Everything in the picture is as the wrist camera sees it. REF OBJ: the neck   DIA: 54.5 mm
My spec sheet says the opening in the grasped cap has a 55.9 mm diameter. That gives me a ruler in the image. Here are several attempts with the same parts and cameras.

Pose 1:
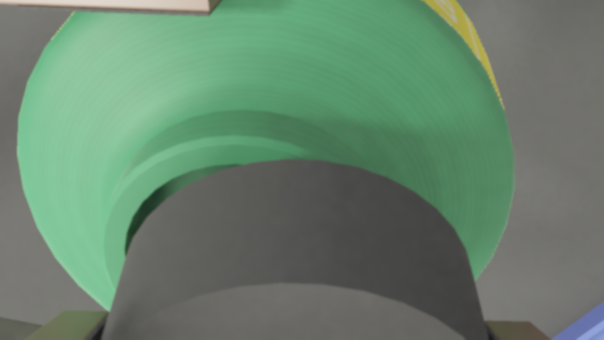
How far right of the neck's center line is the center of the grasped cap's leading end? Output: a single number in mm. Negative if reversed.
9.8
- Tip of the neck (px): [246, 266]

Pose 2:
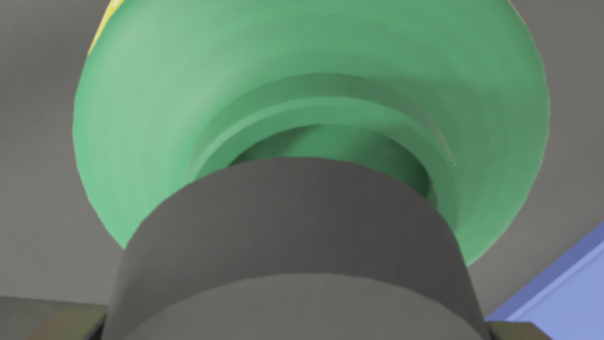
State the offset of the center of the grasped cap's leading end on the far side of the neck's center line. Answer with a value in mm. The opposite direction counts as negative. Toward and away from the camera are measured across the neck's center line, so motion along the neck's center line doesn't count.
2.6
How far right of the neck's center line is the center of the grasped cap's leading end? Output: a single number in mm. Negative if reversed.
-6.6
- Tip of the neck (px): [322, 222]

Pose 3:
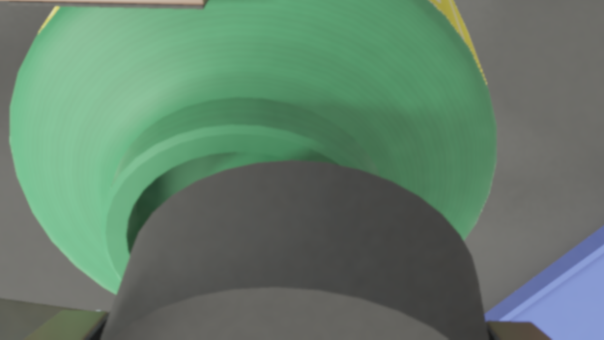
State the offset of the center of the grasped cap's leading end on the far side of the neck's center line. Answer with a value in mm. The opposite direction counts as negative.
-0.9
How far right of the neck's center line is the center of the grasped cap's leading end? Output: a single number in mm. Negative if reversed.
10.7
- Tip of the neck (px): [245, 247]

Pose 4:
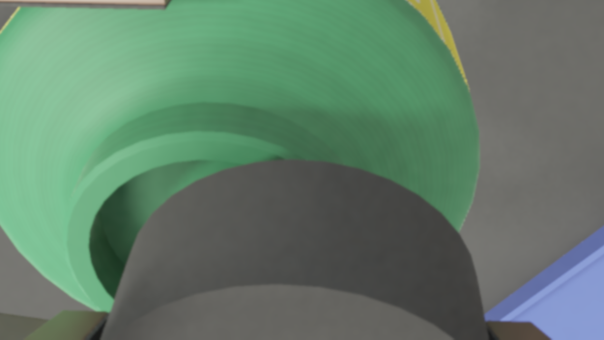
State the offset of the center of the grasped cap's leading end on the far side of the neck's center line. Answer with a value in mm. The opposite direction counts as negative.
1.2
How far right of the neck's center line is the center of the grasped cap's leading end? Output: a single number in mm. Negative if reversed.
15.9
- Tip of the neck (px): [214, 259]

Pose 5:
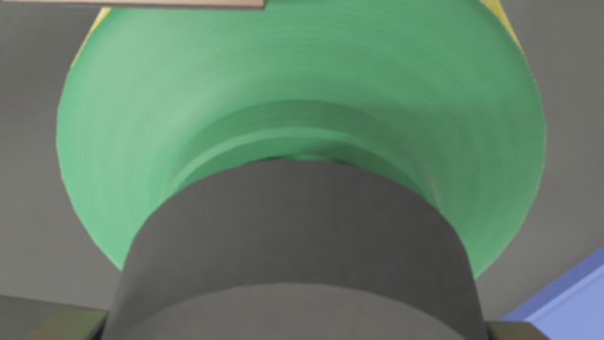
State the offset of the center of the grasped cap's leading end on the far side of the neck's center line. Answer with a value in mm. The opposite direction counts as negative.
0.0
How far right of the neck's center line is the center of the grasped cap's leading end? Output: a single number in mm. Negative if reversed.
0.0
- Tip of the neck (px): [298, 249]
